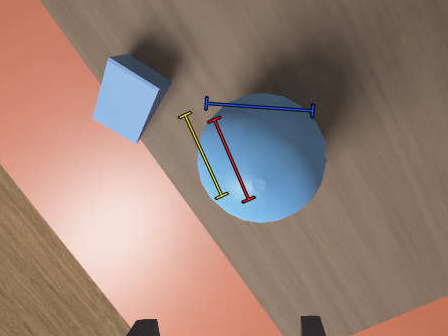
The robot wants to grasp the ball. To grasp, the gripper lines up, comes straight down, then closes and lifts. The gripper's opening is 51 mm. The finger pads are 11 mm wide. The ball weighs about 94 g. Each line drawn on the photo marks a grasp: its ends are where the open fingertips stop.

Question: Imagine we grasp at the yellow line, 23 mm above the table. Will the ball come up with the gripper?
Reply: No
